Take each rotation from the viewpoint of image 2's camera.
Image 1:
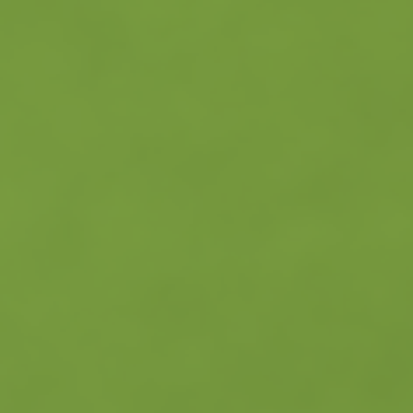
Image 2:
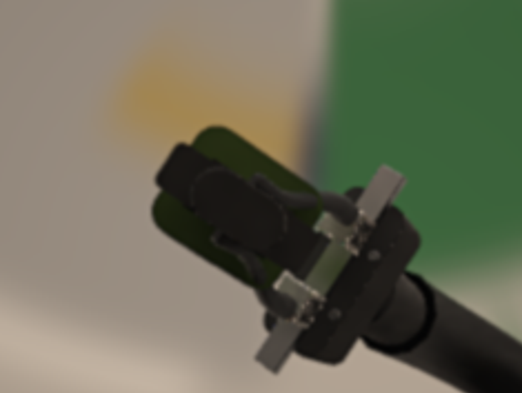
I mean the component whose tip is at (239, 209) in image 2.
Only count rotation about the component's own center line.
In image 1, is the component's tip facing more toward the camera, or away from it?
Away
